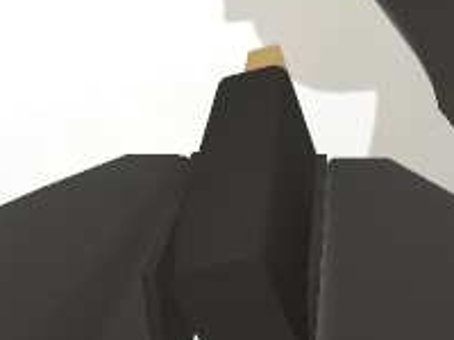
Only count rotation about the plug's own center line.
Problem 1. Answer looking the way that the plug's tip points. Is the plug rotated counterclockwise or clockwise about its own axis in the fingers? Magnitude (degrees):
16° counterclockwise
